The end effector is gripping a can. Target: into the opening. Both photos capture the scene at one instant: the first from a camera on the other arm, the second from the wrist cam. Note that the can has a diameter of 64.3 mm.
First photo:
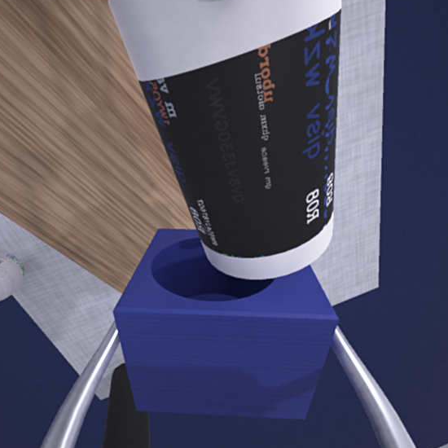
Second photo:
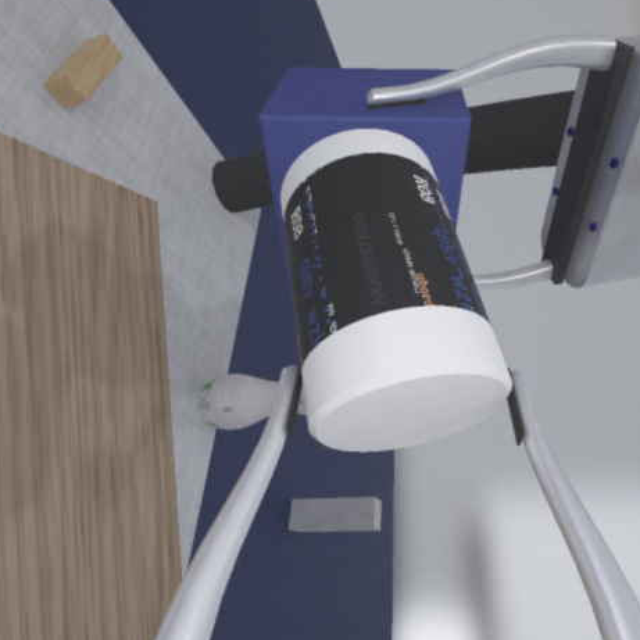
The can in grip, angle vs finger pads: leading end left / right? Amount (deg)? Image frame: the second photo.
Left, 13°
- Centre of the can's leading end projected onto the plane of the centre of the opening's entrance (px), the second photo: (360, 179)

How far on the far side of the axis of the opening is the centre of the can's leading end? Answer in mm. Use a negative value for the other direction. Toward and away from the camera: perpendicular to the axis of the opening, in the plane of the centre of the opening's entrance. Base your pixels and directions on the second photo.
-25.5

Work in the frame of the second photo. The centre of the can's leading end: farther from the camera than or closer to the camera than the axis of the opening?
Closer

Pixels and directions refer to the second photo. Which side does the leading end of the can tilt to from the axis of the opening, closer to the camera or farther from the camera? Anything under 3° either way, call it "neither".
Closer

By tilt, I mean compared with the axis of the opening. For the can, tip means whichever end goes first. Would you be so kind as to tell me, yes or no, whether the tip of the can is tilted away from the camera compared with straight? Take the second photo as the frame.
No
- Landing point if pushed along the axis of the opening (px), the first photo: (262, 259)
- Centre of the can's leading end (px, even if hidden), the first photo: (264, 236)
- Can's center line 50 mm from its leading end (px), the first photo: (247, 138)

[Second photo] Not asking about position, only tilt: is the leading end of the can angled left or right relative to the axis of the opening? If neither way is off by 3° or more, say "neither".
Left

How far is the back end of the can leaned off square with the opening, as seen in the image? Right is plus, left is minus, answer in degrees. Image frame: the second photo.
14°
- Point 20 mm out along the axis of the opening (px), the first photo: (214, 227)
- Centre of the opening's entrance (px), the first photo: (214, 262)
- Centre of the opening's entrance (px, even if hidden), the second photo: (371, 231)
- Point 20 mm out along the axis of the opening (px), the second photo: (370, 255)
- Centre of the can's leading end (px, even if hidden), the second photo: (358, 194)
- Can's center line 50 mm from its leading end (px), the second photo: (381, 289)
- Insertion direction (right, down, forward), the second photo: [0.03, -0.69, 0.72]

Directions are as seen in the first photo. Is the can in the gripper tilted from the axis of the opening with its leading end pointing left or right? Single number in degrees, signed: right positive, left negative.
15

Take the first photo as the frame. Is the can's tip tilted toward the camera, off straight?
No.

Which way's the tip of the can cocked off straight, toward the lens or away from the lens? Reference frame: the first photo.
Away
